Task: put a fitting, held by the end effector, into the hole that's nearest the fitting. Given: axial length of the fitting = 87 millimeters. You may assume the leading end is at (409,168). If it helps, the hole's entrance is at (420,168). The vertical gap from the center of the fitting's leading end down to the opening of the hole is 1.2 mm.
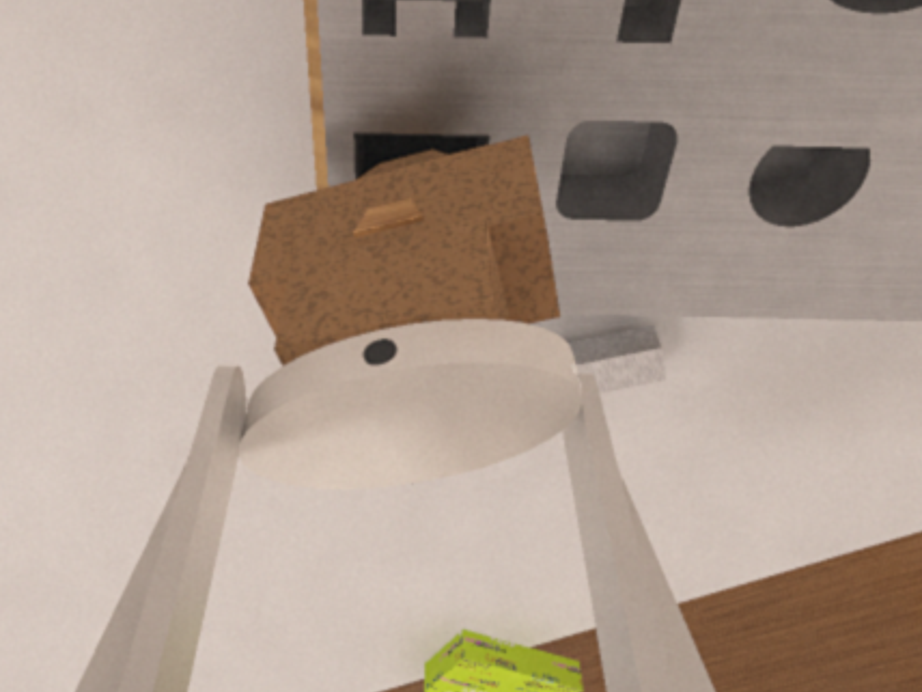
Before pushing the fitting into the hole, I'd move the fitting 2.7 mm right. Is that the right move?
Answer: Not yet. Roll the fitting 17 degrees clockwise, as seen from its back end. Then make that move, and push it straight in.

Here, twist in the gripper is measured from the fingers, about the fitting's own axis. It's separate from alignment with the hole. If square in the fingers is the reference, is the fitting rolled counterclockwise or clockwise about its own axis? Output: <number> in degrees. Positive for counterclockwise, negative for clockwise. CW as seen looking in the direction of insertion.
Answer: 17

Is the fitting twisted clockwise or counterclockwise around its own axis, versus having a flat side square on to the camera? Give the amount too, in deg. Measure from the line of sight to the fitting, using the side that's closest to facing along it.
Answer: counterclockwise, 17 degrees

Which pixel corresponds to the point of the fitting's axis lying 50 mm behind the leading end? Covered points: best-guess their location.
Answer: (406,293)

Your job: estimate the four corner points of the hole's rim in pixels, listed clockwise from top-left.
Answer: (357,136), (485,139), (479,199), (359,196)

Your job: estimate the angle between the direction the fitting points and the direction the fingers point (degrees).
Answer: 0 degrees

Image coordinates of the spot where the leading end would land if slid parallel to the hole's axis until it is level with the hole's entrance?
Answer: (409,166)

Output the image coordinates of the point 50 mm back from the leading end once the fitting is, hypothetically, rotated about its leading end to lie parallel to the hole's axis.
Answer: (406,293)
